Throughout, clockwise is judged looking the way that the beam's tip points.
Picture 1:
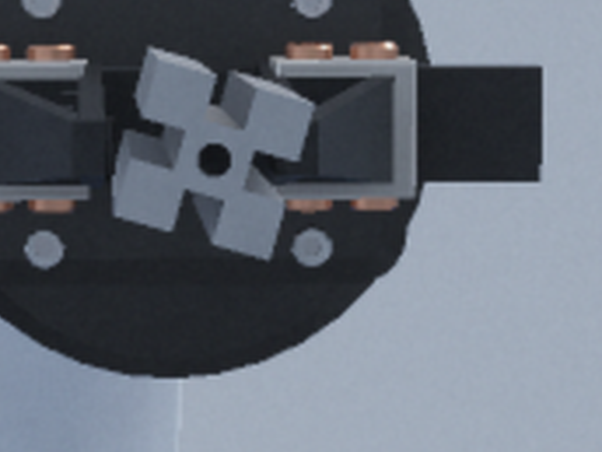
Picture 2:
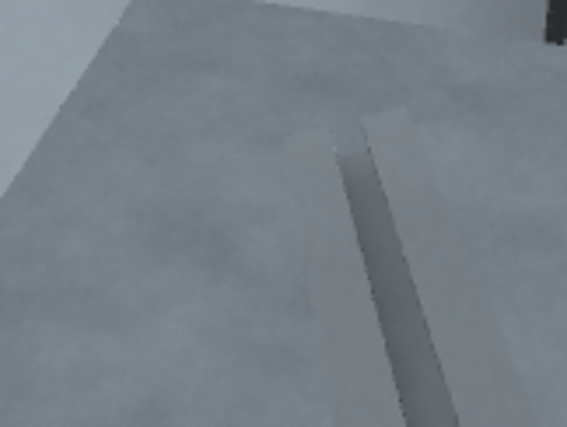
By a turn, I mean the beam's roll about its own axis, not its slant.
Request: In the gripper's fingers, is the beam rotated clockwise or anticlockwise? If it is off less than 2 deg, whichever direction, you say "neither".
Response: Anticlockwise
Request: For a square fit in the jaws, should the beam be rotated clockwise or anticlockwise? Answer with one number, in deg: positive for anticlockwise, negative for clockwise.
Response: -16
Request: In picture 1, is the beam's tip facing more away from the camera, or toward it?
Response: Toward
